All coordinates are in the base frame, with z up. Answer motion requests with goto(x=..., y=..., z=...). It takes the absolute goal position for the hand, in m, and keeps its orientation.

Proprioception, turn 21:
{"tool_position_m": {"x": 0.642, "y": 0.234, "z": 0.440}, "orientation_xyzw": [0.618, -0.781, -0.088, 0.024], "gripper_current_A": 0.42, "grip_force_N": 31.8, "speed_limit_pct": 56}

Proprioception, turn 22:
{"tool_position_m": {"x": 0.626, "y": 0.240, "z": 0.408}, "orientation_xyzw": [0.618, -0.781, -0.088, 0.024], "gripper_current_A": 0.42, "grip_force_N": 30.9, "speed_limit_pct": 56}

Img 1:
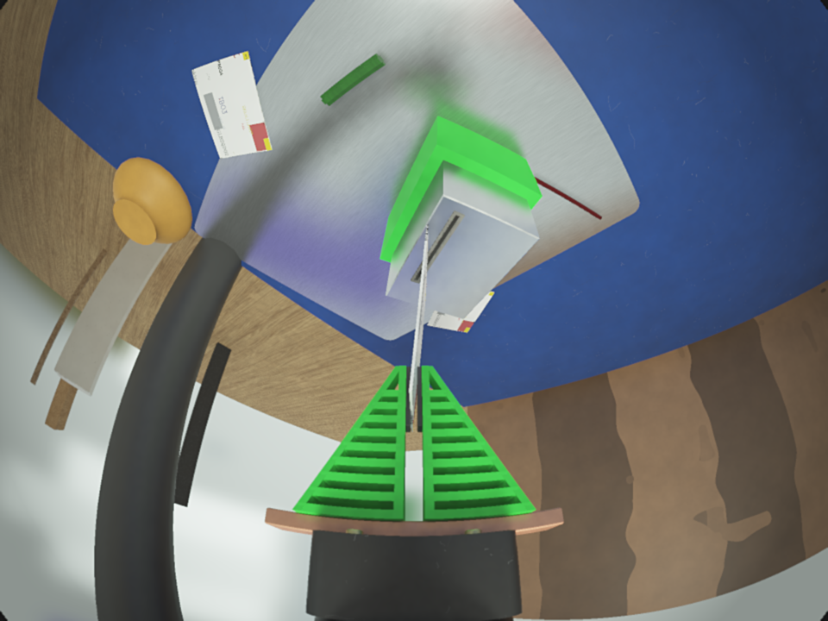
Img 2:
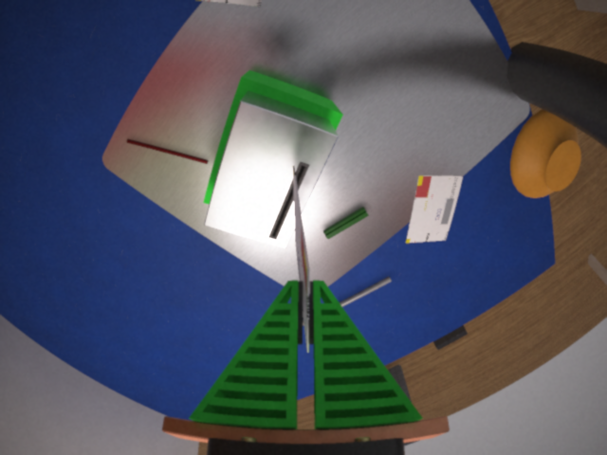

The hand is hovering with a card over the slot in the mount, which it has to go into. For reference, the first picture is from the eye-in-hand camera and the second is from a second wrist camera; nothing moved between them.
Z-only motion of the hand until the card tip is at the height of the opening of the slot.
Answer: goto(x=0.626, y=0.240, z=0.401)
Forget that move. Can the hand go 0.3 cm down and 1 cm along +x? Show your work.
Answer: Now at {"x": 0.626, "y": 0.240, "z": 0.408}
Move by {"x": 0.010, "y": 0.000, "z": -0.003}
x: 0.626 + 0.010 = 0.636
y: 0.240 + 0.000 = 0.240
z: 0.408 - 0.003 = 0.405
So: goto(x=0.636, y=0.240, z=0.405)
